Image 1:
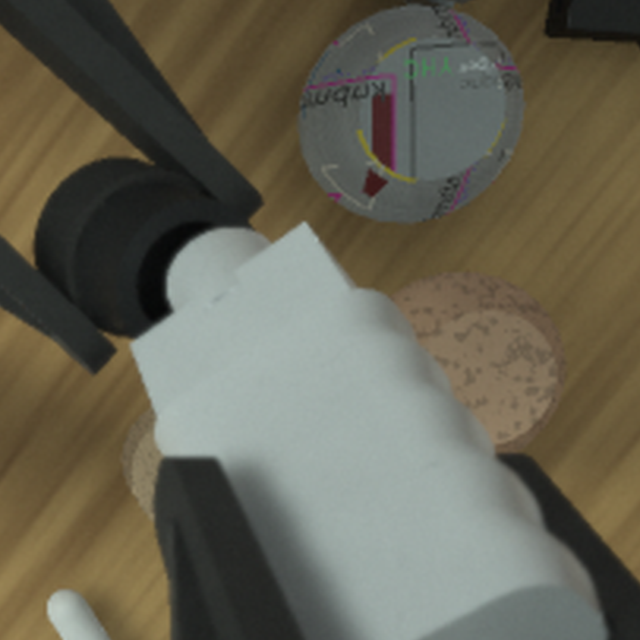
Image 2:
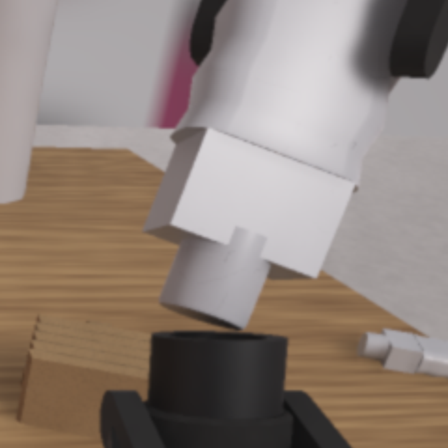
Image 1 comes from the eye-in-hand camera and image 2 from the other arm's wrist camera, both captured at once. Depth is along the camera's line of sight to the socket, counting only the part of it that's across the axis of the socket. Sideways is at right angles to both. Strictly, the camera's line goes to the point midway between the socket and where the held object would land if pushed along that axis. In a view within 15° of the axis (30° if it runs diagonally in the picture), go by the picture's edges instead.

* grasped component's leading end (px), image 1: (221, 275)
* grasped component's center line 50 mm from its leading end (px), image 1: (362, 545)
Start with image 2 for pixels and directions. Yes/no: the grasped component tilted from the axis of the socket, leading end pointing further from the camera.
no
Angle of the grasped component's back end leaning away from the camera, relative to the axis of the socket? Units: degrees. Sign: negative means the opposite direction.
10
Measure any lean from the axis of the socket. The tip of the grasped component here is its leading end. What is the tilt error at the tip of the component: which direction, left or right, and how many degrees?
Left, 17°
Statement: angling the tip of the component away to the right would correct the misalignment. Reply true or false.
true
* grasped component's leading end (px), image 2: (199, 316)
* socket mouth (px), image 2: (217, 335)
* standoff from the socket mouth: 3 mm
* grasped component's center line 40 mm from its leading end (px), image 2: (299, 66)
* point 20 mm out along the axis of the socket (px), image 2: (226, 204)
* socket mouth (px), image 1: (189, 277)
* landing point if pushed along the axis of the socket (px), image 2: (198, 335)
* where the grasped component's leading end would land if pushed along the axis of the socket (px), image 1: (209, 269)
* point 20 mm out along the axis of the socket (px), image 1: (277, 321)
